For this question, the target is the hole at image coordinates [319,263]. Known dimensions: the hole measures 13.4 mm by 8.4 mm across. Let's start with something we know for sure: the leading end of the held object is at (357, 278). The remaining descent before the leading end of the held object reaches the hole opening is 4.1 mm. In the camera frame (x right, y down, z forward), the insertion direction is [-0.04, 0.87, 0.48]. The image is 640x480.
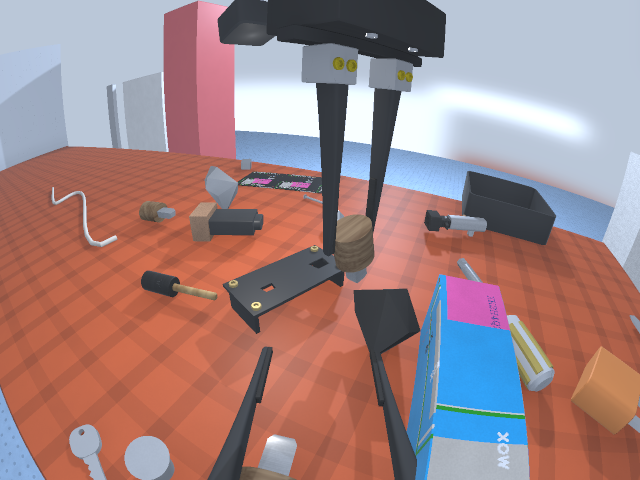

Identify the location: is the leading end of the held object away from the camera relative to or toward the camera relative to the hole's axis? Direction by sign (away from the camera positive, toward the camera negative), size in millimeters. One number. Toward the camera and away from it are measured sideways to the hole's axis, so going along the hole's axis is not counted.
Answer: -20.3
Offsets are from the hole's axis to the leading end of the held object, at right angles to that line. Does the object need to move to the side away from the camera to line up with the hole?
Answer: Yes
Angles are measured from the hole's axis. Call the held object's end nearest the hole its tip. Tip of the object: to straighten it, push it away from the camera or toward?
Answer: Toward
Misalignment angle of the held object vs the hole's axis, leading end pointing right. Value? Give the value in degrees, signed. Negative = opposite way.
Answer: 11
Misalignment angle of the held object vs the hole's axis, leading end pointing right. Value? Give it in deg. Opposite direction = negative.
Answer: 11
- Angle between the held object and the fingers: 17°
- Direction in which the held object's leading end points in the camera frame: [0.18, 0.74, 0.64]
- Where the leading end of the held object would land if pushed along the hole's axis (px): (357, 283)
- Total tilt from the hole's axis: 17°
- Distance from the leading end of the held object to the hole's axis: 34.1 mm
